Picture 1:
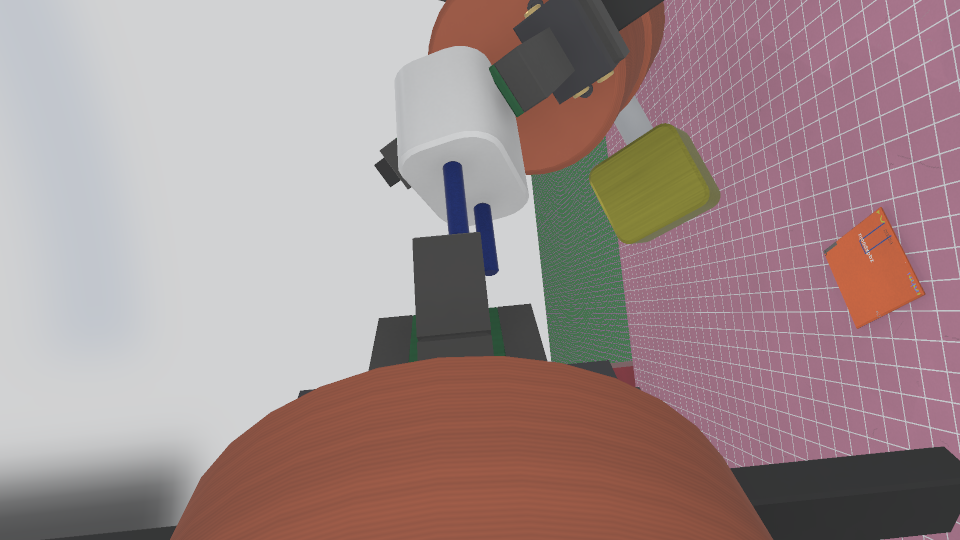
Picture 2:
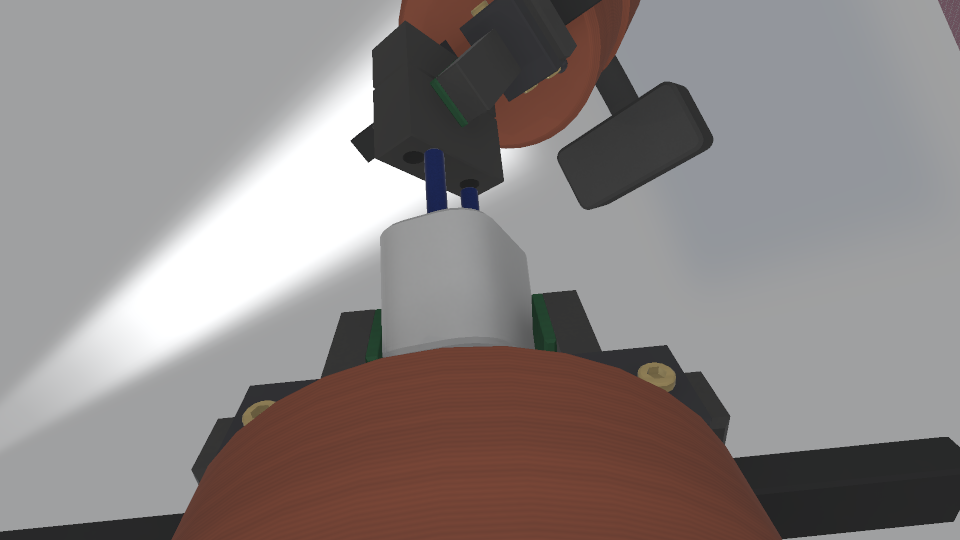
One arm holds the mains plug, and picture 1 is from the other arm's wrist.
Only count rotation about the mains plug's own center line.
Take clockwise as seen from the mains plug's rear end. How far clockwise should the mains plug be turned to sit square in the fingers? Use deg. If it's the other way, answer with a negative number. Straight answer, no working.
21
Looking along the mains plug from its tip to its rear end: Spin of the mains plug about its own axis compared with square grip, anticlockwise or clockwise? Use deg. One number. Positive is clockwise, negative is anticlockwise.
21
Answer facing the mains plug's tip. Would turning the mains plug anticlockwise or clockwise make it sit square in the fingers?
Anticlockwise
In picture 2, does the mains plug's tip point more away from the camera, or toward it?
Away
